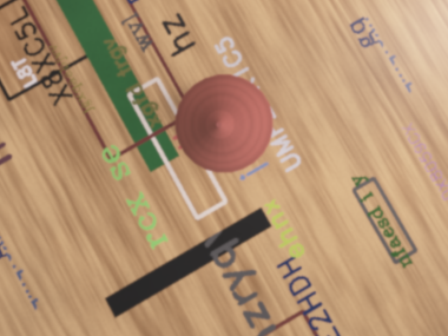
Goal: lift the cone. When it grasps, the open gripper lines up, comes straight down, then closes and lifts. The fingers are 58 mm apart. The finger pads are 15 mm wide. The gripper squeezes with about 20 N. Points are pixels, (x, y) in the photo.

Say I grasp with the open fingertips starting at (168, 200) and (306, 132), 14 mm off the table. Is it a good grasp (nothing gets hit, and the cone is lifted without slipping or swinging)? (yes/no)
no
